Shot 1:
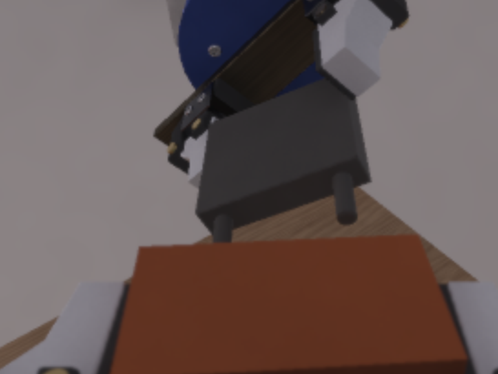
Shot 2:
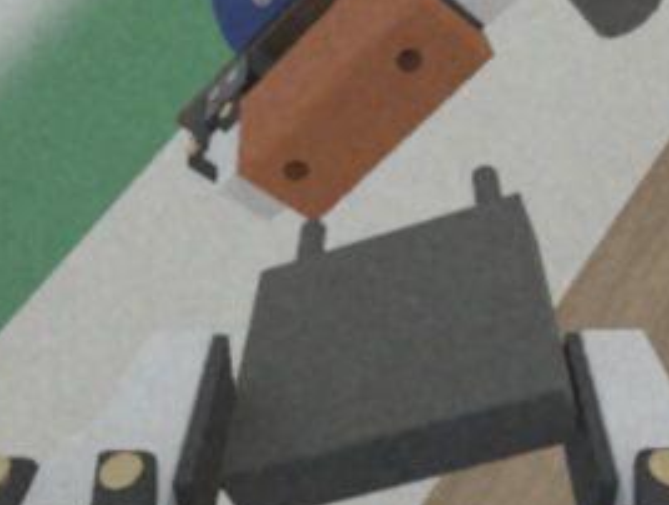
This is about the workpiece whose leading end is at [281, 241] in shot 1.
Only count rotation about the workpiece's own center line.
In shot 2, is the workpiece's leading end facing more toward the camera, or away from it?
Away
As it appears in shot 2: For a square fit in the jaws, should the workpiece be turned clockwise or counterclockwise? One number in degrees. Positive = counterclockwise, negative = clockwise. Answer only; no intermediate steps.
-21
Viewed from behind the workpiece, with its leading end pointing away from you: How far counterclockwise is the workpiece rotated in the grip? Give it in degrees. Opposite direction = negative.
21
